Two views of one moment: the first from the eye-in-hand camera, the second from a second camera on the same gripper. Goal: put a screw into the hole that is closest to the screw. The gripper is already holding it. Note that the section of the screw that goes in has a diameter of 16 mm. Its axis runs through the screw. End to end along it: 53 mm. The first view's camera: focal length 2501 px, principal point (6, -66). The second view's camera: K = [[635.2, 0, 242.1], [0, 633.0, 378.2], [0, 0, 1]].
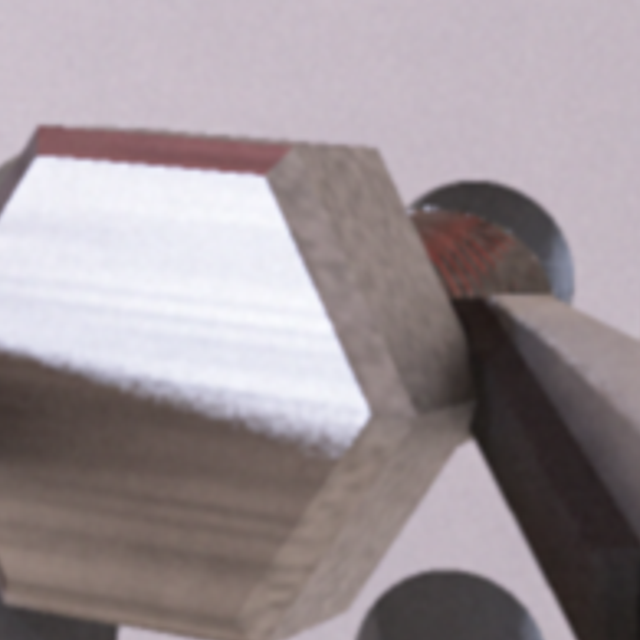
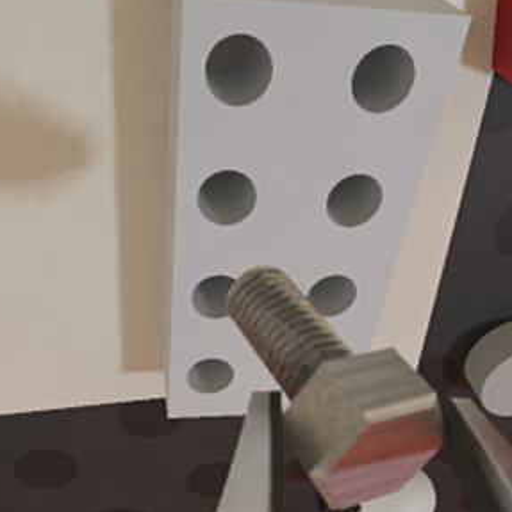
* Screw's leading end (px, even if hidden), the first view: (451, 323)
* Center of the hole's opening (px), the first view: (475, 276)
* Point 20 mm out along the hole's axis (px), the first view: (466, 289)
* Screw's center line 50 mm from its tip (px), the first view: (153, 378)
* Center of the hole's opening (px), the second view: (227, 198)
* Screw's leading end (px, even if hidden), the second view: (256, 294)
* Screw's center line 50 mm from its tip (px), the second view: (377, 449)
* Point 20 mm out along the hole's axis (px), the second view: (238, 234)
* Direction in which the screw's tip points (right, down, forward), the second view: [-0.41, -0.63, 0.66]
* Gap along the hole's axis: 0.048 m
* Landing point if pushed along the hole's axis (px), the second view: (227, 196)
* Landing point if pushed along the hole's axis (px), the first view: (476, 285)
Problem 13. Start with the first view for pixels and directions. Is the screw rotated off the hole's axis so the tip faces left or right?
Right
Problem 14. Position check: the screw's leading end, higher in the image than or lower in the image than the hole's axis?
Lower
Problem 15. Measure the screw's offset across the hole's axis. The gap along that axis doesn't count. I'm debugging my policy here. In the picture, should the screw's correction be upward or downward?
Upward
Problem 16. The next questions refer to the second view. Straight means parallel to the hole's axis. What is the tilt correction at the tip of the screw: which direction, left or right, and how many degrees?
Right, 14°
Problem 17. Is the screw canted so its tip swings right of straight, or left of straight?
Left
